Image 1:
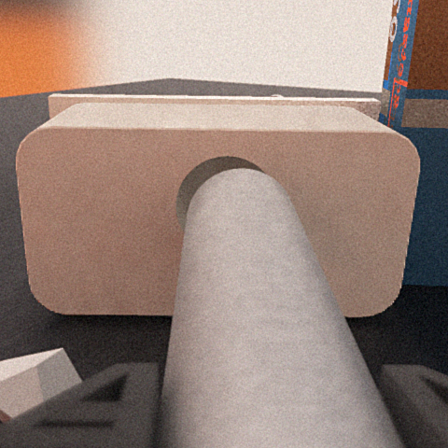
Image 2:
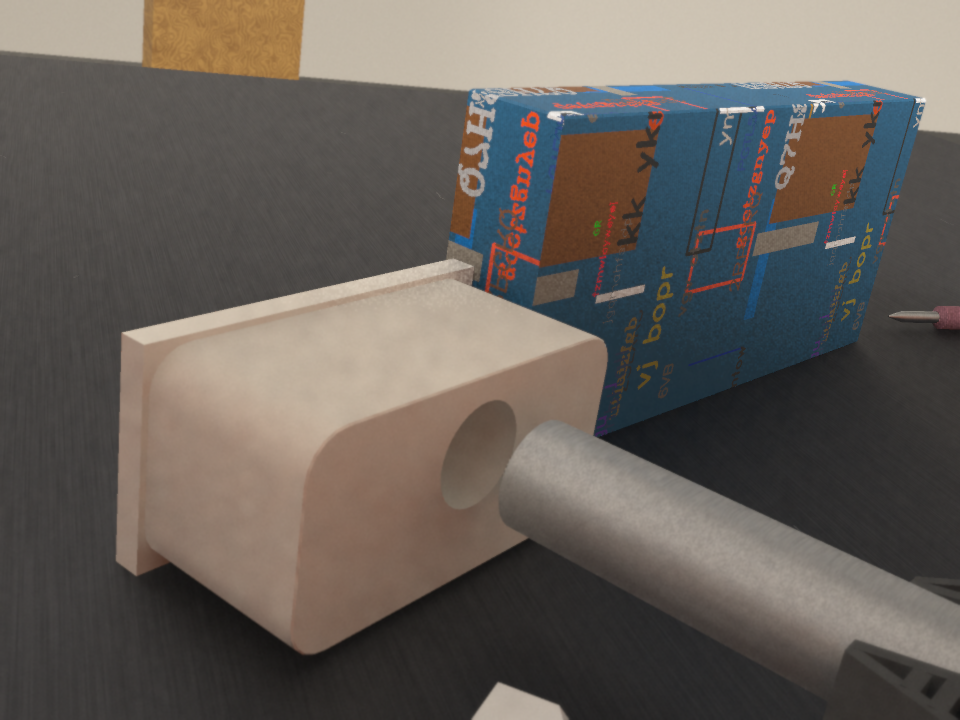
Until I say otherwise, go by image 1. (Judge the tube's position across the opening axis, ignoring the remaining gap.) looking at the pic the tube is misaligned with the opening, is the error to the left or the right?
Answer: to the right
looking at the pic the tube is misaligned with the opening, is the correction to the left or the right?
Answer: to the left
